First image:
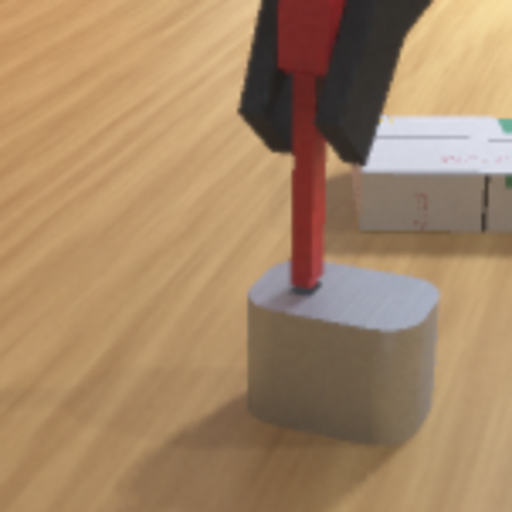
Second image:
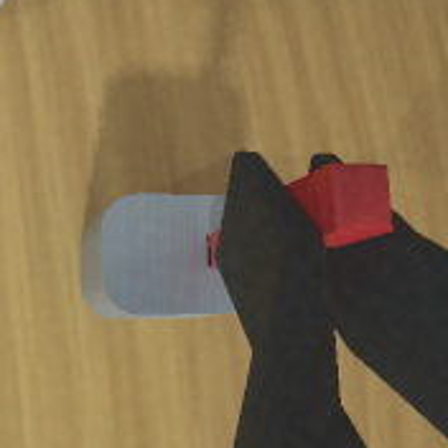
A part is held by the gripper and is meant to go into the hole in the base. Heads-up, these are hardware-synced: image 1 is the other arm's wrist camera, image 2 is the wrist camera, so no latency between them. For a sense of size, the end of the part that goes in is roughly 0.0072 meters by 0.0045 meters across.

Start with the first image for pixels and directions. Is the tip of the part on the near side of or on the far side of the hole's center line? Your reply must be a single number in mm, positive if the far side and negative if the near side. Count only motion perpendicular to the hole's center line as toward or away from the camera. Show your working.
The first image: tip at [306, 280], hole at [306, 287]
The second image: tip at [219, 250], hole at [217, 250]
Let g be the gap along the axis, d the offset away from the first image's camera, and s the offset to the right in the first image
s ≈ 0.0 mm
In the first image it looks 1.5 mm out along the axis: 0.91 g + 0.42 d = 1.5
In the second image it looks 0.1 mm across the axis (down is positive): 1.0 d + 0.04 s = 0.1
Solving: g = 1.6 mm, d = 0.1 mm
Answer: 0.1
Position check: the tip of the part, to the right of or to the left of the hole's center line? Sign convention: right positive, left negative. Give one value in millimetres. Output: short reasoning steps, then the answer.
Tip at [306, 280], hole at [306, 287]
Gap along the axis ≈ 1.6 mm
Pushed straight in, it lands at [306, 287]
Its miss has a component of 0.2 px right
Scale that way ≈ 4.83 px/mm
Offset = 0.2 / 4.83 = 0.0 mm
Answer: 0.0
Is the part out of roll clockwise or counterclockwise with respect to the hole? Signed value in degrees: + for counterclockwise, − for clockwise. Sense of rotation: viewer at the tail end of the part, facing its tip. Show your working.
Across its tip, its midline runs from [296, 278] to [317, 282]
Matched to the hole, that would run from [296, 278] to [317, 282]
So it's rolled about 0°
Answer: 0
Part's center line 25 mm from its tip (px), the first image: [309, 166]
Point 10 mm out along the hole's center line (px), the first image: [307, 243]
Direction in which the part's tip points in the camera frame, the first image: [-0.01, 0.94, 0.35]
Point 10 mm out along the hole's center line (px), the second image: [233, 244]
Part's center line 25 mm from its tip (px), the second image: [262, 234]
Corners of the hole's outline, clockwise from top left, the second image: [206, 233], [226, 233], [228, 267], [207, 267]
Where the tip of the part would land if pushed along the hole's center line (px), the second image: [217, 250]
